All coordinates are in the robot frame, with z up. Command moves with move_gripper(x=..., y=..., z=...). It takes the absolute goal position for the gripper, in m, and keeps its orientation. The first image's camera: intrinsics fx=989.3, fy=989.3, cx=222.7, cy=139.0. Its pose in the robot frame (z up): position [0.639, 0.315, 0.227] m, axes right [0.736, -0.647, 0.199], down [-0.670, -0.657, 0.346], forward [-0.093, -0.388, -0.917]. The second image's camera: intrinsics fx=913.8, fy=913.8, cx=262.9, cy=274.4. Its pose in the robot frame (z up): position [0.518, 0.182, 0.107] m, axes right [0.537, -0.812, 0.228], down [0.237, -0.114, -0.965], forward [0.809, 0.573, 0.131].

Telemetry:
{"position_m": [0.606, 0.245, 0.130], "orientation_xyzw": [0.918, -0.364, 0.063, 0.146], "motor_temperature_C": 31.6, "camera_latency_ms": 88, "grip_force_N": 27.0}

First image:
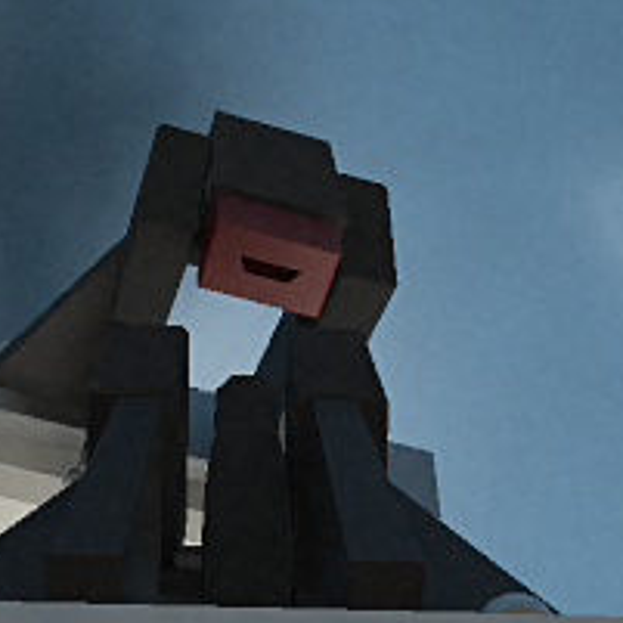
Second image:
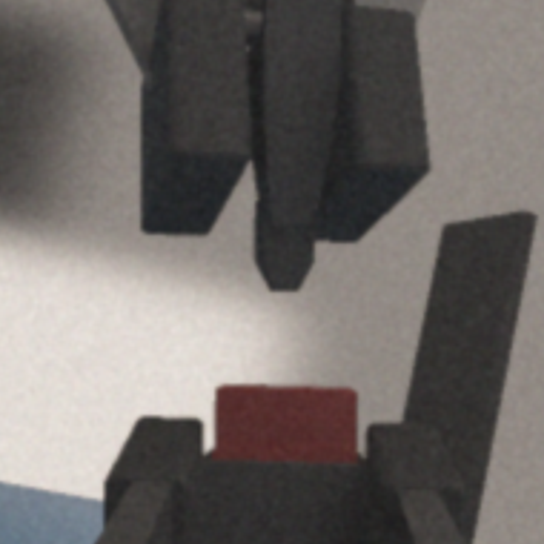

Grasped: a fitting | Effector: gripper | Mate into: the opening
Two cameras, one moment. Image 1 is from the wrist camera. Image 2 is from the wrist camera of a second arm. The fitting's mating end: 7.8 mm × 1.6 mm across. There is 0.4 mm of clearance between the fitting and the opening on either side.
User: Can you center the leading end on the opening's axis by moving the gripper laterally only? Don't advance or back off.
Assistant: move_gripper(x=0.615, y=0.250, z=0.131)
